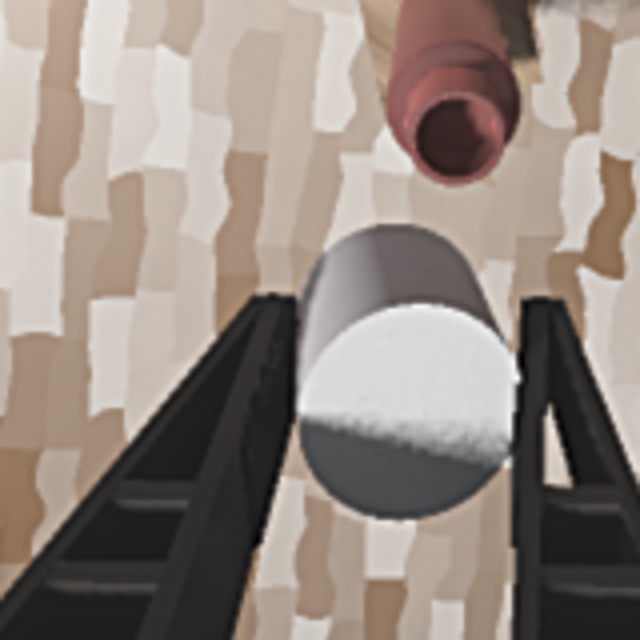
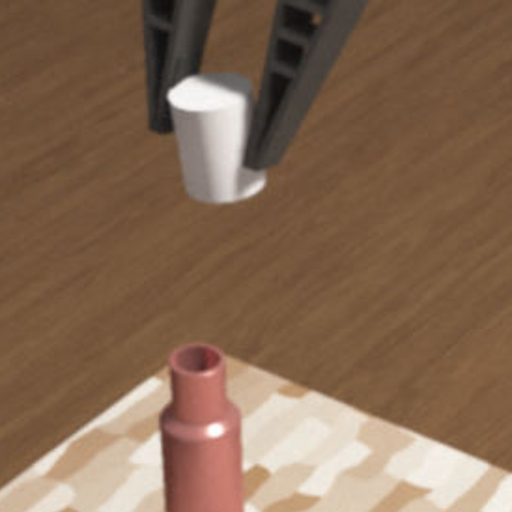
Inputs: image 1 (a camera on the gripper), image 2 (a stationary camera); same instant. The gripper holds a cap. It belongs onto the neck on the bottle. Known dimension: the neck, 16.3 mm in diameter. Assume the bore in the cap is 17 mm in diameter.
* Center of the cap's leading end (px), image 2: [225, 183]
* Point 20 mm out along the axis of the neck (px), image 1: [458, 174]
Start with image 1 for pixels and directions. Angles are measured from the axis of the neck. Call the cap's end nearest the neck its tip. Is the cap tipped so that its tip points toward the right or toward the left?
Its tip points toward the left.
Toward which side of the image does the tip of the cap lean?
Left
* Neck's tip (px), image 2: [197, 359]
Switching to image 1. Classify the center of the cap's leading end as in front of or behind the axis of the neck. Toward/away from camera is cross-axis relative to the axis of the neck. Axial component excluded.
Behind
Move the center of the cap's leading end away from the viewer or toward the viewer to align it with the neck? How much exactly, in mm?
5 mm toward
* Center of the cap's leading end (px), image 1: [389, 312]
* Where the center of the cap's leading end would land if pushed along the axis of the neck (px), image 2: [232, 358]
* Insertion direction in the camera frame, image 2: [-0.04, 0.79, 0.61]
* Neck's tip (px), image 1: [456, 138]
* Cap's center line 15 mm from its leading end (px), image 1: [401, 362]
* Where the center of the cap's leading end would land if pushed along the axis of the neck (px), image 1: [400, 169]
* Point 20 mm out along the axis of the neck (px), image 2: [194, 301]
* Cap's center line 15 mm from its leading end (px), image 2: [217, 133]
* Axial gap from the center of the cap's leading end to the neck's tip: 58 mm
